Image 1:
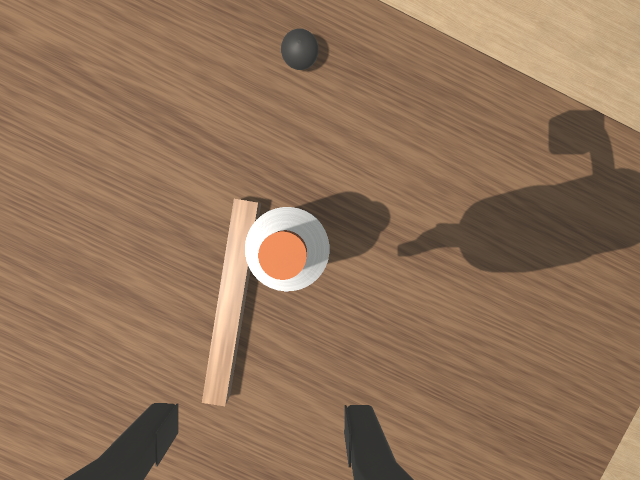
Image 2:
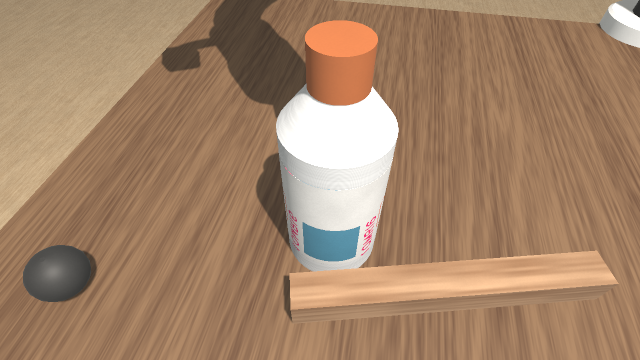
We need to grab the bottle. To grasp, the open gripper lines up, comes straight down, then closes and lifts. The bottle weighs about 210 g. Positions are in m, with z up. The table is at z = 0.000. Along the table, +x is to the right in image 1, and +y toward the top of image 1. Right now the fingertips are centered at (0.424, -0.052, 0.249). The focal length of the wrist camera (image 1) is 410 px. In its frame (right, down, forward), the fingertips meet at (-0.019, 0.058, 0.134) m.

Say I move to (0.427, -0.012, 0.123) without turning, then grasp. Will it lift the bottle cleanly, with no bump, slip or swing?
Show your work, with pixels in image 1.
Open fingertips: (247, 255) and (333, 256)
Their height above the table: 0.123 m
Way in: clear.
The fingers overlap it by 0.021 m from their tips.
Width at the pads: 0.027 m
Once gripped, the pads press on it head-on.
Weight: about 210 g
Center of mass: (290, 244), 0.002 m horizontally from the middle of where it's gripped
The pads can hold that.
Answer: Yes

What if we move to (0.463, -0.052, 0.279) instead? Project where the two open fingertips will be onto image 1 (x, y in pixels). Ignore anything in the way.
(291, 475) and (503, 476)

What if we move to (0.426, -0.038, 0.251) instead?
(181, 377) and (350, 378)

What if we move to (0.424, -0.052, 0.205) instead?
(211, 367) and (335, 368)

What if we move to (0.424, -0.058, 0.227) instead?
(198, 402) and (340, 403)

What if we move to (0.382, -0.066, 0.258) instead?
(31, 475) and (209, 476)

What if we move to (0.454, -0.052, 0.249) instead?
(270, 417) and (435, 418)
